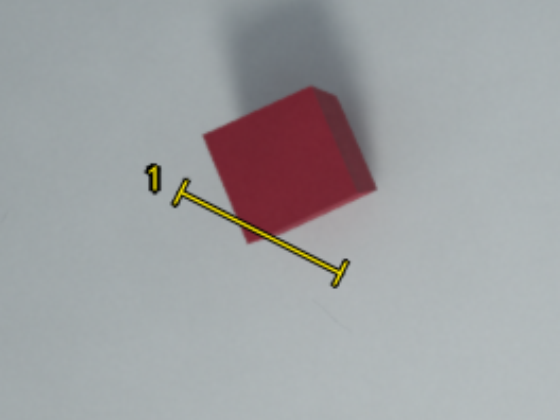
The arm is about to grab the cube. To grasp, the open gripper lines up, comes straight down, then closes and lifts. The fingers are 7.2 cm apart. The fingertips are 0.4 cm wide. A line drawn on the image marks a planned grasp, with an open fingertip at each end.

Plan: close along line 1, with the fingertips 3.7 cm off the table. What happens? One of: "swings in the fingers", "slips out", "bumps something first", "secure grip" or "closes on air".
slips out
